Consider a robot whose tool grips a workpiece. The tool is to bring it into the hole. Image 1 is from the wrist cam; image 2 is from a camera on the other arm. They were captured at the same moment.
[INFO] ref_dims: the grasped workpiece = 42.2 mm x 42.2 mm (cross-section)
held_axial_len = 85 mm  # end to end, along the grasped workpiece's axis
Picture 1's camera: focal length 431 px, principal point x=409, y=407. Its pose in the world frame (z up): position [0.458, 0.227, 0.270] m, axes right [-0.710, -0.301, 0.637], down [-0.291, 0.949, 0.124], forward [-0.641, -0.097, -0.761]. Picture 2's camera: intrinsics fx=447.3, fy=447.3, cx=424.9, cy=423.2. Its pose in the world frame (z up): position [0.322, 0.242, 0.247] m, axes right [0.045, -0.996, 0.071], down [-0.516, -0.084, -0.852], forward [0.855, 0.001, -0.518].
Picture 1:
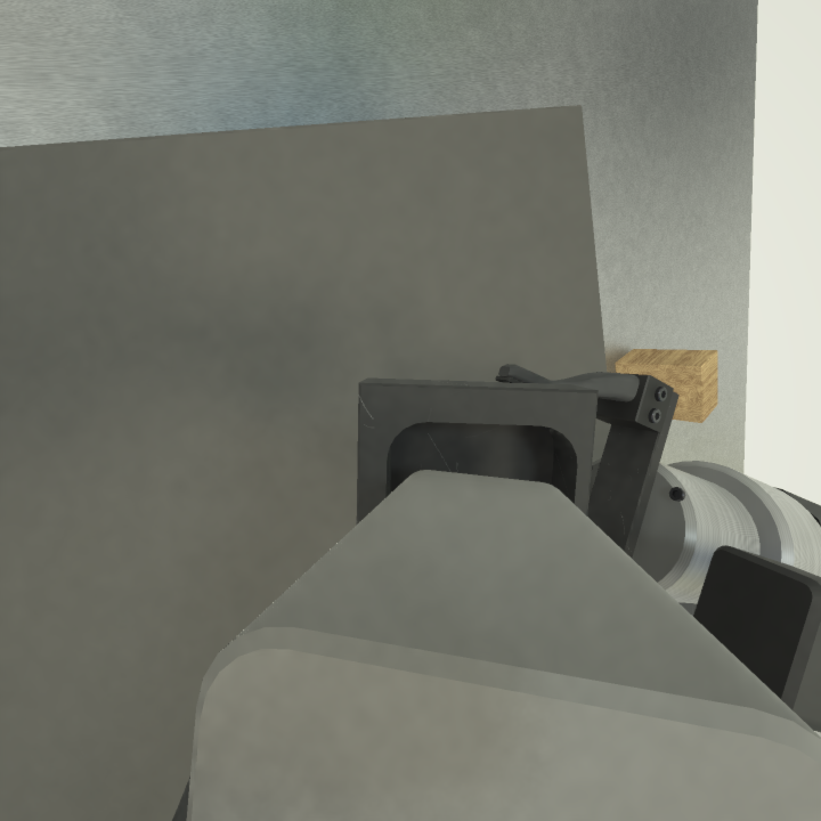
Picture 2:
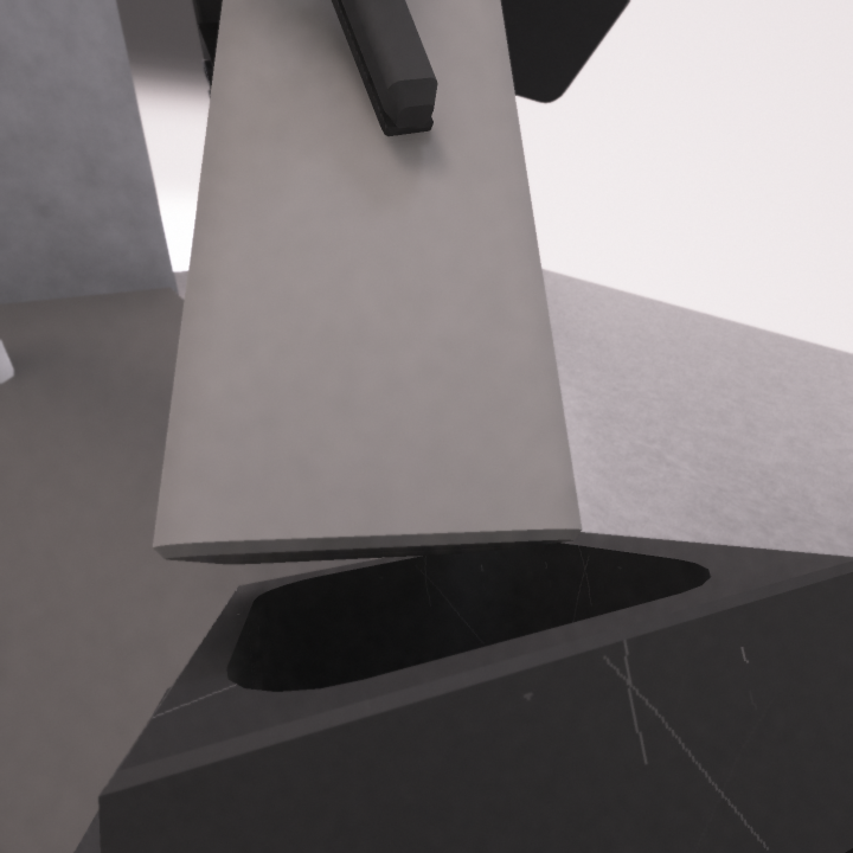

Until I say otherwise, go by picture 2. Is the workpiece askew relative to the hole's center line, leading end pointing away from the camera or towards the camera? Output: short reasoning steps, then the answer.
If it were straight, the workpiece would be seen about 83° from end-on
It's seen about 92° from end-on
Its rear end leans 92 - 83 = 9° away from the camera, so its leading end points towards the camera
Answer: Towards
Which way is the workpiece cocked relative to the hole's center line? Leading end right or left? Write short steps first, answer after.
Leading end at x=371, y=554
50 mm back along its center line: x=366, y=238
If it were straight, that would be at x=327, y=205
The difference has a component of 32.7 px right
At about 6.49 px/mm, that's 32.7 / 6.49 = 5.0 mm
Its rear end leans asin(5.0 / 50) = 6° that way, so its leading end points left
Answer: Left
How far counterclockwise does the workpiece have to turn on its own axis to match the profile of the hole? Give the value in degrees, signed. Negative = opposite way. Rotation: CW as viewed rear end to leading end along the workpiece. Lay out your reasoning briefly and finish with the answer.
Across its leading end, its midline runs from x=203, y=562 to x=514, y=548
Matched to the hole, that would run from x=202, y=562 to x=511, y=548
So it's rolled about 3° clockwise
Answer: 3
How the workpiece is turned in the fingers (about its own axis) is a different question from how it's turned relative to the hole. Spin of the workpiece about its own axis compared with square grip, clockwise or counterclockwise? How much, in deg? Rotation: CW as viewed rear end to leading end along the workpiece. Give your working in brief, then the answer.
Across its leading end, its midline runs from x=203, y=562 to x=514, y=548
Square in the fingers, that would run from x=201, y=562 to x=510, y=548
So it's rolled about 3° clockwise
Answer: 3° clockwise
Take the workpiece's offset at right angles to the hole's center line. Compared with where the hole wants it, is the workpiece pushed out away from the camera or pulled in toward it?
Pulled in
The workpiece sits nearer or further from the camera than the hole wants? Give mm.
Nearer, 1.4 mm.
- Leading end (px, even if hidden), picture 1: x=477, y=557
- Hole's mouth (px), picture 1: x=478, y=516
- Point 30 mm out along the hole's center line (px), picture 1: x=499, y=573
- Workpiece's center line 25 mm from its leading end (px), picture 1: x=477, y=598
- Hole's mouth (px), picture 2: x=443, y=581
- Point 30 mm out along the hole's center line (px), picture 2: x=411, y=365
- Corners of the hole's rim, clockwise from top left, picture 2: x=258, y=588, x=519, y=537, x=762, y=571, x=204, y=722
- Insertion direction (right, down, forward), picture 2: [0.14, 0.98, -0.14]
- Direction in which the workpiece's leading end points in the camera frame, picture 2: [0.05, 0.95, -0.30]
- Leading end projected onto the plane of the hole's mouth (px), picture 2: x=376, y=595
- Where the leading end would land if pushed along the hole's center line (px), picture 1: x=474, y=548
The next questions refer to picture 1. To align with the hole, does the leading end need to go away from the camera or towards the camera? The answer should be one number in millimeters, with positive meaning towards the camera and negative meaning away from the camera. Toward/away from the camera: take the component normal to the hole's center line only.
8.3
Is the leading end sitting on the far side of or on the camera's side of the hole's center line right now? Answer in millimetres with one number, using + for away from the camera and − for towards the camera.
8.3
